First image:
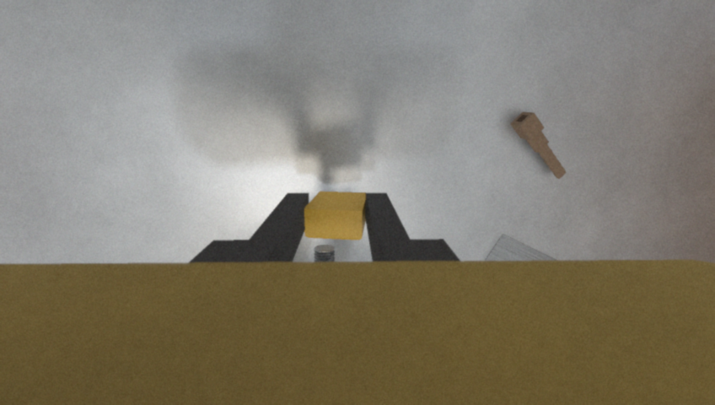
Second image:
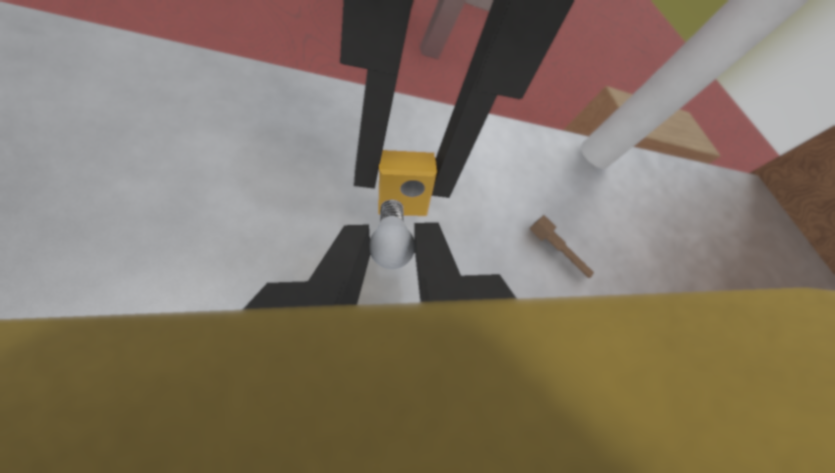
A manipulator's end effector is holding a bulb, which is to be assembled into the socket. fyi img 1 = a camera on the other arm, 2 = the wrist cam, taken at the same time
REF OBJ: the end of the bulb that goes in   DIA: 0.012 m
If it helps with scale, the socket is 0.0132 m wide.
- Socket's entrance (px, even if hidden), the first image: (342, 232)
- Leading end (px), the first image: (324, 247)
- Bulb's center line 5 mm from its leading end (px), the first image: (324, 256)
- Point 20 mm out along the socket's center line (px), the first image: (343, 265)
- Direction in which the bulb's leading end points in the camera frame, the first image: [0.02, -0.98, -0.19]
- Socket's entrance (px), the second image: (412, 188)
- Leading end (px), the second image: (391, 207)
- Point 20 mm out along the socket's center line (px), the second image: (414, 218)
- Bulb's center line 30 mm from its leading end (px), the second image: (392, 254)
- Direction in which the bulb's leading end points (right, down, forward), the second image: [-0.06, -0.77, 0.64]
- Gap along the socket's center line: 10.9 mm
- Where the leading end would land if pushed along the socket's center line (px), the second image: (391, 191)
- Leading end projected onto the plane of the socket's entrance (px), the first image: (323, 229)
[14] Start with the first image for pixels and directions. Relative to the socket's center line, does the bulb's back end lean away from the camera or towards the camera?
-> Towards
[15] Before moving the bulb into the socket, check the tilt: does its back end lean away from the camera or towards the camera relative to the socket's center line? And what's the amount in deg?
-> Towards, 5 deg
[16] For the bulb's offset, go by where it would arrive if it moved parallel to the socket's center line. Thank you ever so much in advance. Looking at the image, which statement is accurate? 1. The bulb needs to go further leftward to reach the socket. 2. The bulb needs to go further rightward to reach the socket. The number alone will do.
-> 2
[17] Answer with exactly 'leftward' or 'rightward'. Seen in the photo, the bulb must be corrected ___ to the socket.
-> rightward
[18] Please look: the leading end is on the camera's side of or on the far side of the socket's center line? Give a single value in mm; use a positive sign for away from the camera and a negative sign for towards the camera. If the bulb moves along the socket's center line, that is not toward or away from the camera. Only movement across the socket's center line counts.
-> 4.6
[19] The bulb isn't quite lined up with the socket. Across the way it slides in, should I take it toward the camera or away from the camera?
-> toward
